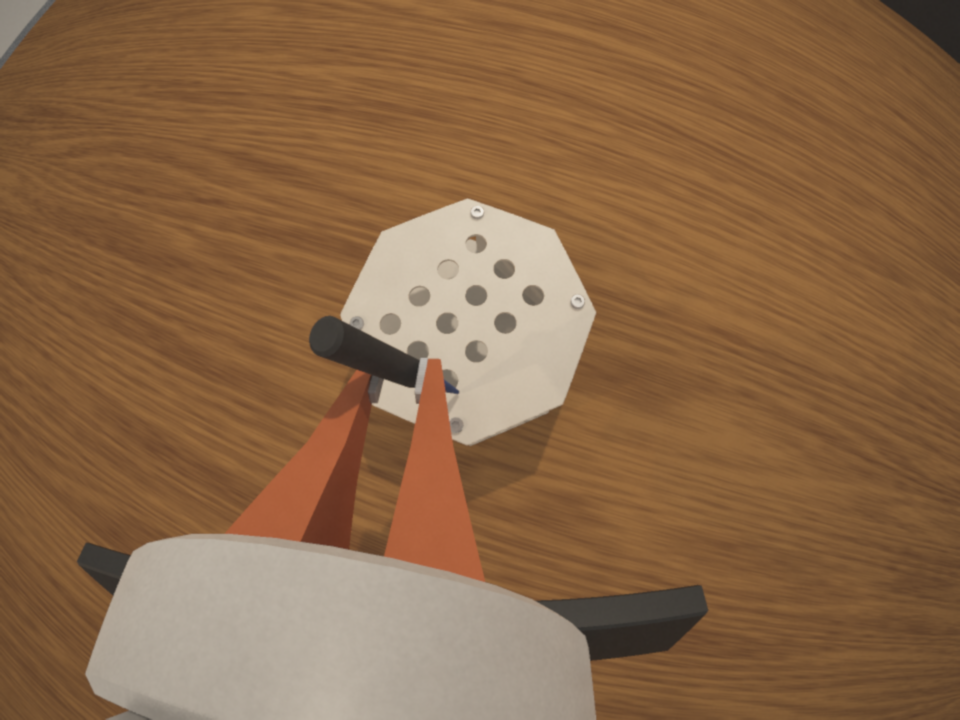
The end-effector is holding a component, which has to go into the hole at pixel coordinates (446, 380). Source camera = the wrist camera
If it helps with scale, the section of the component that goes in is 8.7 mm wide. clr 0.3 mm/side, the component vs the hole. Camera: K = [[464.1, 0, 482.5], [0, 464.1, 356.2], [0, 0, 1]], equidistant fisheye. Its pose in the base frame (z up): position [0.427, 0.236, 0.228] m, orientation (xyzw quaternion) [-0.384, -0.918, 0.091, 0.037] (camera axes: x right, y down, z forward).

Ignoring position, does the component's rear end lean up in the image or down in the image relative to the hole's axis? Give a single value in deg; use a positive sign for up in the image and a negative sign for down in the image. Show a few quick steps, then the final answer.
Tip at (457, 392)
50 mm back along its center line: (403, 369)
If it were straight, that would be at (447, 371)
The difference has a component of 2.4 px up in the image
At about 3.43 px/mm, that's 2.4 / 3.43 = 0.7 mm
Its rear end leans asin(0.7 / 50) = 1° that way, so its tip points down in the image
Answer: 1
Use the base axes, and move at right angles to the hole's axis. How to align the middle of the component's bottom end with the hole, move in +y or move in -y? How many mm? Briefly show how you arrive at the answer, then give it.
Move right ≈ -4.5 mm, along [-0.70, 0.71, 0.00]
Move down in the image ≈ -4.8 mm, along [0.71, 0.70, 0.00]
y: -4.5 × 0.71 + -4.8 × 0.7 = -6.6 mm
Answer: -y, 6.6 mm
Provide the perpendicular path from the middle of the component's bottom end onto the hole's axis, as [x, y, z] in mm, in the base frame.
[-0.3, -6.6, 0.0]
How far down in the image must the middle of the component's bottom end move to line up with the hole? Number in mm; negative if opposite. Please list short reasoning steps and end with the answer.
Tip at (457, 392), hole at (446, 380)
Gap along the axis ≈ 2.2 mm
Pushed straight in, it lands at (457, 392)
Its miss has a component of 12.1 px down in the image
Scale that way ≈ 2.5 px/mm
Offset = 12.1 / 2.5 = 4.8 mm
Answer: -4.8
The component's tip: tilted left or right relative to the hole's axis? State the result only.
Right
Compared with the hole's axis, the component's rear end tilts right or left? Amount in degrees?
Left, 15°
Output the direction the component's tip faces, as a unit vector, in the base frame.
[-0.17, 0.19, -0.97]
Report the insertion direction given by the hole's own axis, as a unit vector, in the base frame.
[0.00, 0.00, -1.00]
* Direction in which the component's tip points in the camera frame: [0.26, 0.20, 0.94]
